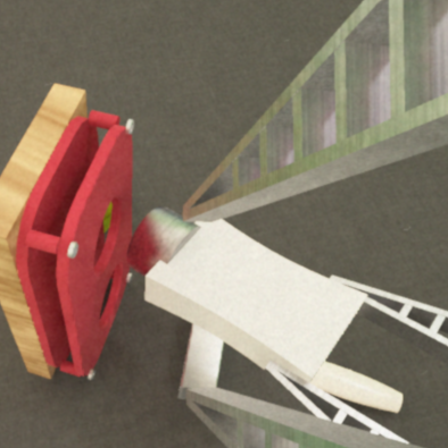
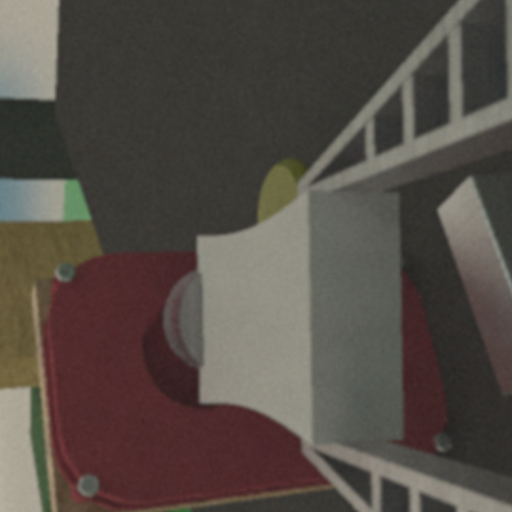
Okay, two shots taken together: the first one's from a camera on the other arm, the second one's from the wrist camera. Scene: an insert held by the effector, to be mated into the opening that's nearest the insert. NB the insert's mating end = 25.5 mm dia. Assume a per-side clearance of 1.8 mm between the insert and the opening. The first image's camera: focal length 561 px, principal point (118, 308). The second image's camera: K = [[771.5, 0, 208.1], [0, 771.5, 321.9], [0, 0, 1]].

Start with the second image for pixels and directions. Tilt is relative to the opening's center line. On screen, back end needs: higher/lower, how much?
Higher, 19°
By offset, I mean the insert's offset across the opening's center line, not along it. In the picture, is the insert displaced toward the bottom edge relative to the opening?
No
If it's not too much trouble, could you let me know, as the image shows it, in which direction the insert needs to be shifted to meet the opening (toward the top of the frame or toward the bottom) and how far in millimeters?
Toward the bottom of the frame, 4 mm
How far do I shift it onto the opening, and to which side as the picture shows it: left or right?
1 mm to the right
